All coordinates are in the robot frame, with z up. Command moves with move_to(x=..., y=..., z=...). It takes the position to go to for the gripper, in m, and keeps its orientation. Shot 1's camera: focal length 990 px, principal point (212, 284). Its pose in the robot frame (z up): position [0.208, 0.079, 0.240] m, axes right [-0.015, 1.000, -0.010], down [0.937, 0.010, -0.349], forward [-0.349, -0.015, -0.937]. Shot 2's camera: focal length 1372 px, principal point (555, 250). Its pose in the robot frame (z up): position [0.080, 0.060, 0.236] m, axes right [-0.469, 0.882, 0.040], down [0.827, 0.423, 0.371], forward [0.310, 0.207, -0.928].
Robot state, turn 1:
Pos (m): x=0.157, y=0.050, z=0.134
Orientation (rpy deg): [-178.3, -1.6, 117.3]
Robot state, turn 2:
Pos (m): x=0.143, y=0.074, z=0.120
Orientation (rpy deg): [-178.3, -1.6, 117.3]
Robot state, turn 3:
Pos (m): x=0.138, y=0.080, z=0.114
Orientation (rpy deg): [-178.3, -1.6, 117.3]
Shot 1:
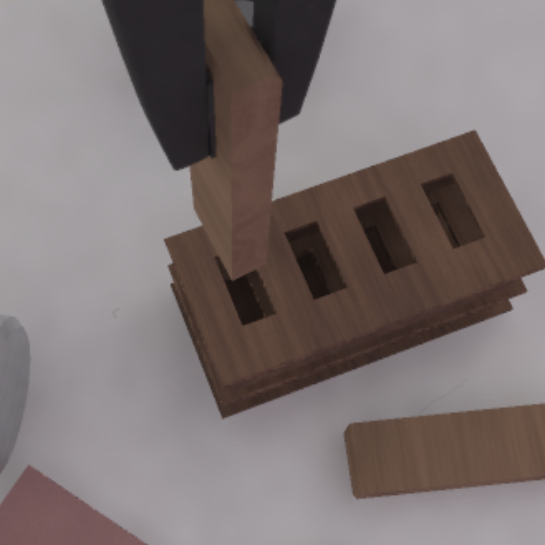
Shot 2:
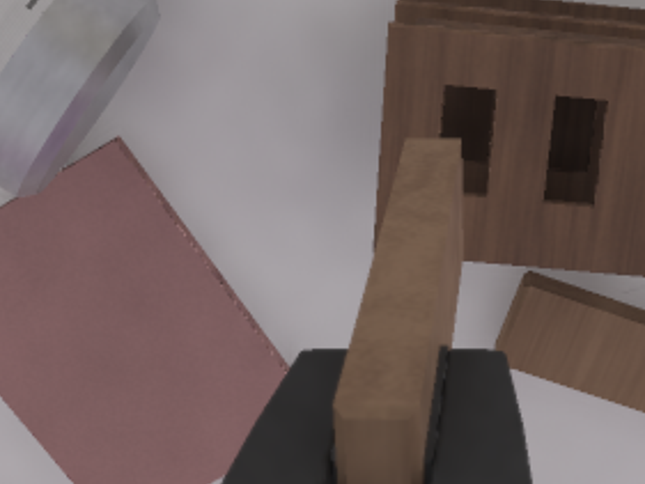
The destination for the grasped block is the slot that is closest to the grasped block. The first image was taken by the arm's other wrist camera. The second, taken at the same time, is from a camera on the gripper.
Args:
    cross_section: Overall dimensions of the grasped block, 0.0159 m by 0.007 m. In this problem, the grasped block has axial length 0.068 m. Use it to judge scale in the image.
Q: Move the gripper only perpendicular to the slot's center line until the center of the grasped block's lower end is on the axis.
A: move_to(x=0.137, y=0.083, z=0.114)
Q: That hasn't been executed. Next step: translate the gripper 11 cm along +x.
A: move_to(x=0.248, y=0.080, z=0.114)
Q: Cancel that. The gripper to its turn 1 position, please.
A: move_to(x=0.157, y=0.050, z=0.134)
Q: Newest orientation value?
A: [-178.3, -1.6, 117.3]
